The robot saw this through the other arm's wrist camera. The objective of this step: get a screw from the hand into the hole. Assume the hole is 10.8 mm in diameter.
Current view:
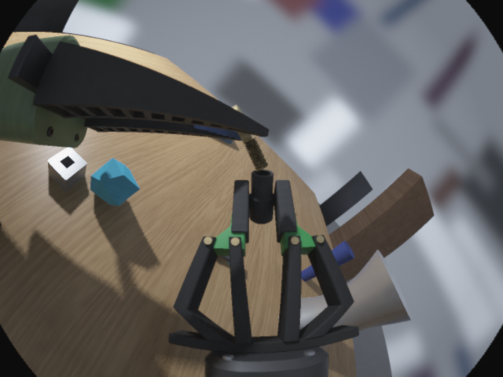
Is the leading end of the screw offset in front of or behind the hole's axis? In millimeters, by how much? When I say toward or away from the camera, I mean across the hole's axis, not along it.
behind, 0.1 mm
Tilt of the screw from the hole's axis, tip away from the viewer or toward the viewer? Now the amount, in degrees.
toward, 4.6°
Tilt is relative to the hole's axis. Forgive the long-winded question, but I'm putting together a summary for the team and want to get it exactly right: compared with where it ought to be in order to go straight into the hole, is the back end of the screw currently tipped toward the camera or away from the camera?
Away
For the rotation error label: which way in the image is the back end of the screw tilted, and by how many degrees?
Left, 25.3°
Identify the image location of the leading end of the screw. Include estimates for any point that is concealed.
(262, 167)
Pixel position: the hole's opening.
(262, 172)
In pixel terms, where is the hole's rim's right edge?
(270, 172)
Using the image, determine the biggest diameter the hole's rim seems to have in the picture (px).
16 px
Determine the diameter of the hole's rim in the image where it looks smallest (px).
5 px
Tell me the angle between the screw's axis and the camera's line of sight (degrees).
77.7°
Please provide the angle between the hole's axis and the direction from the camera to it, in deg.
70.2°
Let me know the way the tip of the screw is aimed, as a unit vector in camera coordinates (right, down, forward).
[0.42, 0.86, 0.29]
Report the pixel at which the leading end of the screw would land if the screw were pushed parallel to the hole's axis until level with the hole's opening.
(262, 172)
